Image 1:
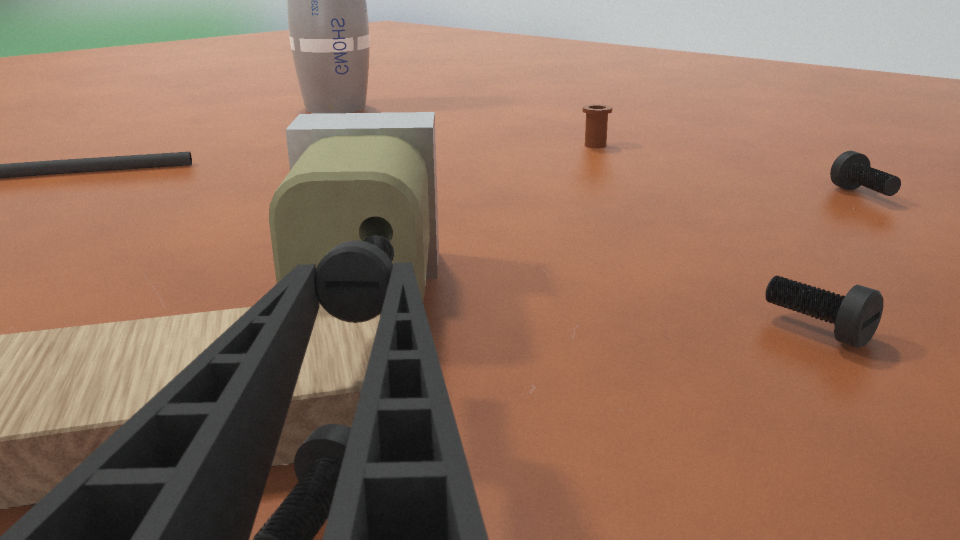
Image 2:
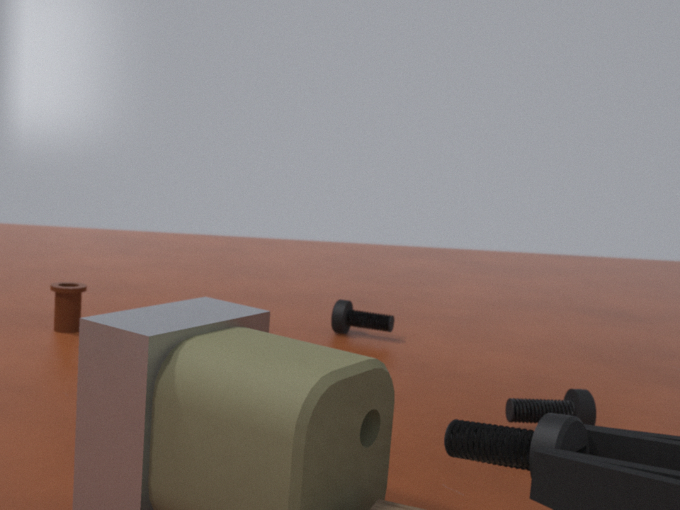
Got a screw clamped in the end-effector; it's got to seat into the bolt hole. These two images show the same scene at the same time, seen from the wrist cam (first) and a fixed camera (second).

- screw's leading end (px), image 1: x=377, y=252
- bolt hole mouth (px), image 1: x=375, y=232
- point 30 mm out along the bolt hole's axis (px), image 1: x=362, y=282
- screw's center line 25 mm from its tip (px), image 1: x=353, y=284
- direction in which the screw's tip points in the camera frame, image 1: [0.05, -0.27, 0.96]
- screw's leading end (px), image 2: x=453, y=437
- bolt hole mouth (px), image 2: x=370, y=428
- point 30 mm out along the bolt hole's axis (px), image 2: x=500, y=465
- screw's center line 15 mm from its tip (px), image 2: x=519, y=448
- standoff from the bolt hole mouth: 18.5 mm
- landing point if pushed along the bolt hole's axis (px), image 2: x=376, y=416
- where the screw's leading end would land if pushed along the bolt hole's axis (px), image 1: x=384, y=224
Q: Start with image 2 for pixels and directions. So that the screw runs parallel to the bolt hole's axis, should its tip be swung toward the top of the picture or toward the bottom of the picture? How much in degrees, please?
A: up, 6°
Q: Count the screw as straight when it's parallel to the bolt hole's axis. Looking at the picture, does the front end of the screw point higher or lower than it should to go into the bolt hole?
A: lower
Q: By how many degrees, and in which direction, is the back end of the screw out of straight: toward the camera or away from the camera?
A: 7°, toward the camera
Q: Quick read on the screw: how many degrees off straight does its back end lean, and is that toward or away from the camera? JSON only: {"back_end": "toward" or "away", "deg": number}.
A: {"back_end": "toward", "deg": 7}
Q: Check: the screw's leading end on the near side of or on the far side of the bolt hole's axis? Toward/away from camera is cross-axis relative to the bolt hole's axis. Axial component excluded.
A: far side
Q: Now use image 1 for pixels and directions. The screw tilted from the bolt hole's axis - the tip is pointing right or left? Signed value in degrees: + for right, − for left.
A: 7
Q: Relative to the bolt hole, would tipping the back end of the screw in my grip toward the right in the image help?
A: Yes
